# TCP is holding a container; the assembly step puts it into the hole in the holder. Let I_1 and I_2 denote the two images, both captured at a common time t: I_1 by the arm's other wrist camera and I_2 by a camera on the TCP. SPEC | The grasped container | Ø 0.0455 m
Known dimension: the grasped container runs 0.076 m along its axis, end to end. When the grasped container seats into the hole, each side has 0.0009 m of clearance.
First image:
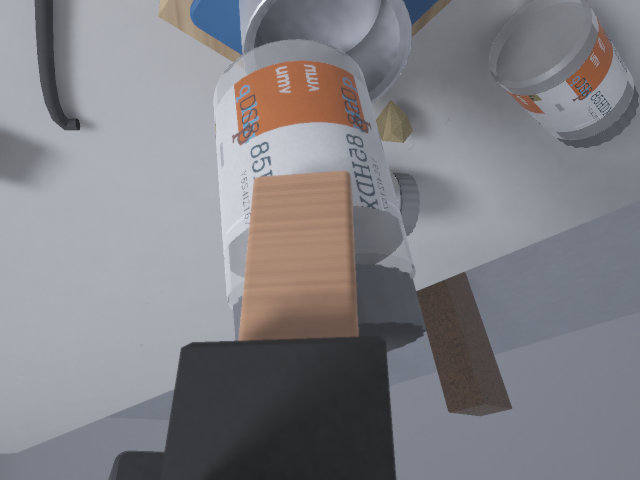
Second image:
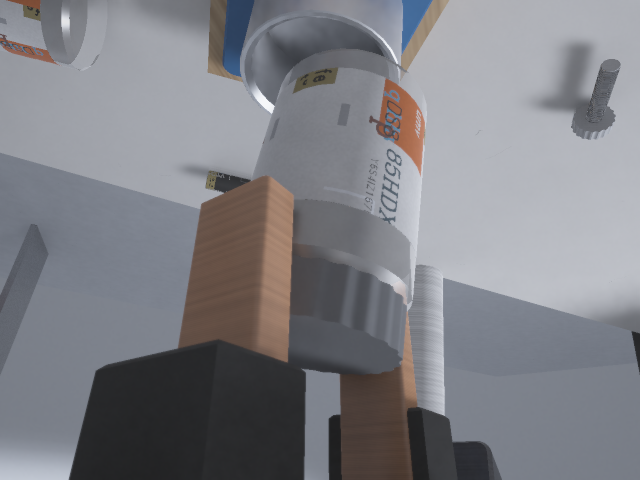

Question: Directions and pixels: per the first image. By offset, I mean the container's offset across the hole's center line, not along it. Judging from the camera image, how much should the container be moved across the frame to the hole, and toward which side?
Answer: 14.0 mm toward the right
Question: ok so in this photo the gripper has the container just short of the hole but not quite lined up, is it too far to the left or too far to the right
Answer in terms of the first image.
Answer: too far to the left
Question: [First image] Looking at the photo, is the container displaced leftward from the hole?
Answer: Yes
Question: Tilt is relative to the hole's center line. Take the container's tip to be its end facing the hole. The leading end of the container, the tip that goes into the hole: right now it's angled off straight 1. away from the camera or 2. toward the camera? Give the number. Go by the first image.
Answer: 2
